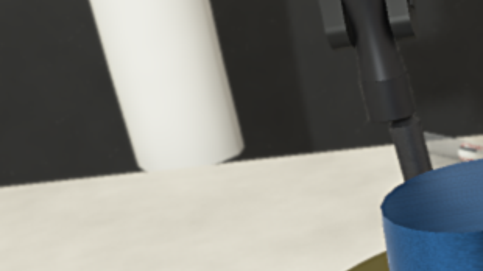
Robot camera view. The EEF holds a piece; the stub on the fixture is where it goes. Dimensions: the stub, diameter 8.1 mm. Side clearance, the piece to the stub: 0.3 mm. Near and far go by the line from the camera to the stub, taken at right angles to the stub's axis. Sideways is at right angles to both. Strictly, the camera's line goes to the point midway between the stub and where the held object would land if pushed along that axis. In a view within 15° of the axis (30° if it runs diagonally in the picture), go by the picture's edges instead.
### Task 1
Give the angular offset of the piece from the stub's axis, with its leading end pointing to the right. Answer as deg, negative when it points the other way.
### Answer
-2
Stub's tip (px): (402, 117)
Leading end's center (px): (392, 116)
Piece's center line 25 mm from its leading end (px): (370, 20)
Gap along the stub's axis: 0.9 mm
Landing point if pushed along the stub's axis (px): (393, 119)
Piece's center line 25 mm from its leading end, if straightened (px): (366, 21)
